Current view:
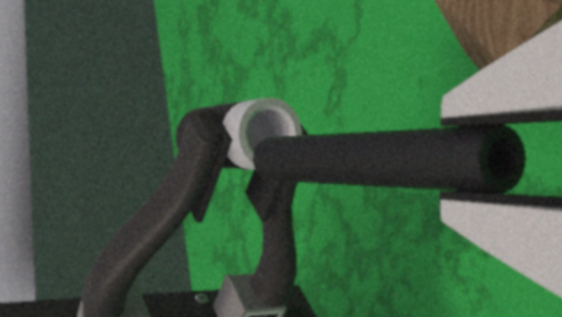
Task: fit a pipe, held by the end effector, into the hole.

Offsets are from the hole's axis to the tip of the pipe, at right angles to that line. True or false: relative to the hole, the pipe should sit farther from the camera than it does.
True
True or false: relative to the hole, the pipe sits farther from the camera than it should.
False
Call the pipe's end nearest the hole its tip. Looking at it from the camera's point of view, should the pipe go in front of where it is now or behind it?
behind
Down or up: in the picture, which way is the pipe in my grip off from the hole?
down
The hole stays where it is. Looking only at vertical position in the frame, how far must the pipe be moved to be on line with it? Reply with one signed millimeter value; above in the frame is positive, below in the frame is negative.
+6.4 mm
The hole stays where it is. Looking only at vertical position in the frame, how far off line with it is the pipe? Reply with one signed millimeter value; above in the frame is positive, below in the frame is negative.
-6.4 mm
